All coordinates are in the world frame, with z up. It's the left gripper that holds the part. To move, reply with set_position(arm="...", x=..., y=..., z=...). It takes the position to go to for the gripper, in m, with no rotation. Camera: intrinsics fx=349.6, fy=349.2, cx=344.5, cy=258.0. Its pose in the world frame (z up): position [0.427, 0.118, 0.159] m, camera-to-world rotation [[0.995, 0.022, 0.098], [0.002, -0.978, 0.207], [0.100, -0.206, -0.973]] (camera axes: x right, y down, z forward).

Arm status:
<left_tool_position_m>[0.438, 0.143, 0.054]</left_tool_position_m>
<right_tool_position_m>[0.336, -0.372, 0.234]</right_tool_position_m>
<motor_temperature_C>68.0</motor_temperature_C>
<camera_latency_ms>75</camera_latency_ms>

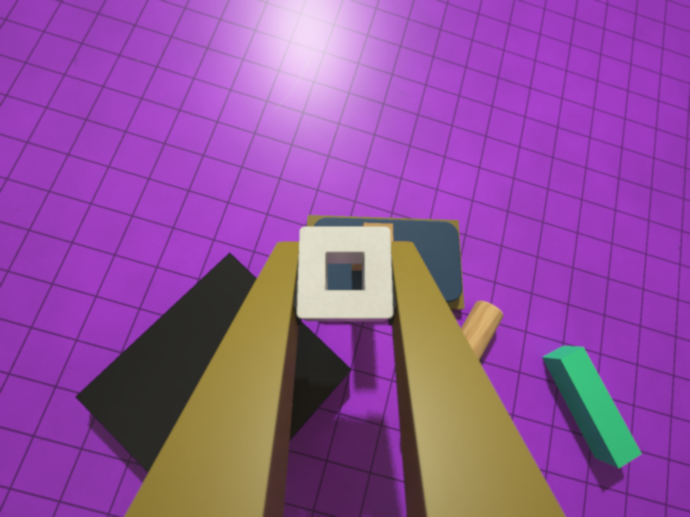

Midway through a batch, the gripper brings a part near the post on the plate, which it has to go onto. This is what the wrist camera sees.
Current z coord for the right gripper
0.234 m

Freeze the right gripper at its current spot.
set_position(arm="right", x=0.336, y=-0.372, z=0.234)
